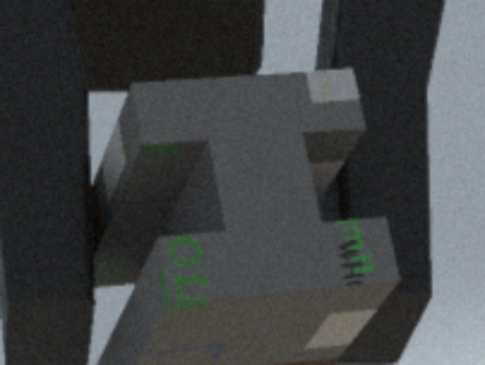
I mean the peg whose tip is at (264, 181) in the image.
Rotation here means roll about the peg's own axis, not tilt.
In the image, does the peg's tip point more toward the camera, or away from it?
Toward
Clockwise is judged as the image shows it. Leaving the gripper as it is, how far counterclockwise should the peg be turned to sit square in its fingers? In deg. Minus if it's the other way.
-7
